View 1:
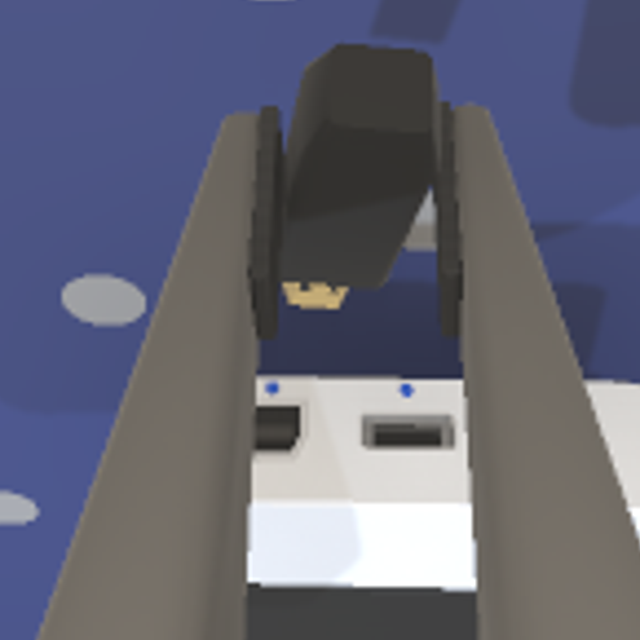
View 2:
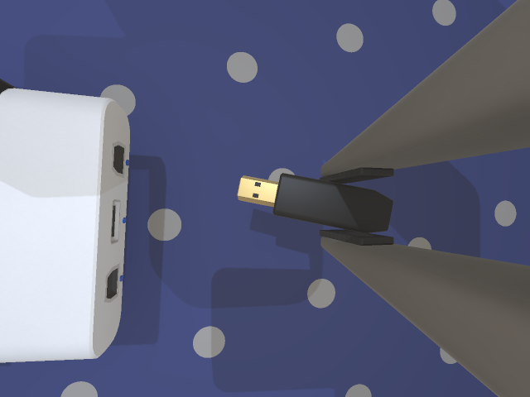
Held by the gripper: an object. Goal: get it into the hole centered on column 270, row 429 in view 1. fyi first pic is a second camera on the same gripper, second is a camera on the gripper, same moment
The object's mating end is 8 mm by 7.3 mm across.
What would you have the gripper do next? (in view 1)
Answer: Swing the object's rear end 7.5° to the left and 15.1° further from the camera, pivoting on its tip. Move the object 6.6 mm to the left and 2.3 mm further from the camera. Then slide it straight in.
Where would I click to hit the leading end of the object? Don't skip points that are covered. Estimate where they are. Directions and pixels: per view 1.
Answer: [314, 278]
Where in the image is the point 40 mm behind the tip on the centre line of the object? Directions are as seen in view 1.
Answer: [371, 117]
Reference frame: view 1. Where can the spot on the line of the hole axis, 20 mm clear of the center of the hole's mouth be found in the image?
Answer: [264, 348]
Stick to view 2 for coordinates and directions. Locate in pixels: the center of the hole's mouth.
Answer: [118, 159]
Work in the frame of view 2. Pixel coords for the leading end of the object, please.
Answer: [240, 187]
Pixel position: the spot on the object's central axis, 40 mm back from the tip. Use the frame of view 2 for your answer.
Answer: [366, 211]
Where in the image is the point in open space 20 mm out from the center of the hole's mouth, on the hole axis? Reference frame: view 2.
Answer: [186, 163]
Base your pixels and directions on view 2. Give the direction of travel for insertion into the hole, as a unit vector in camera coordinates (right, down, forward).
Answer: [-0.99, -0.05, -0.16]
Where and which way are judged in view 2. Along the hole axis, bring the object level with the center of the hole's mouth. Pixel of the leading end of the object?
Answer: [115, 180]
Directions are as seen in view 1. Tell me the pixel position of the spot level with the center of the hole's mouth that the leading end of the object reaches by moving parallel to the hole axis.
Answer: [318, 441]
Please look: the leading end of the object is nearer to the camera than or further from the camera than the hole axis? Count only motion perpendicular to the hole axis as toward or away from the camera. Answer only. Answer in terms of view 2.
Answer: nearer
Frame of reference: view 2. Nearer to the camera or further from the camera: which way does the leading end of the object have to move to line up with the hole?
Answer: further
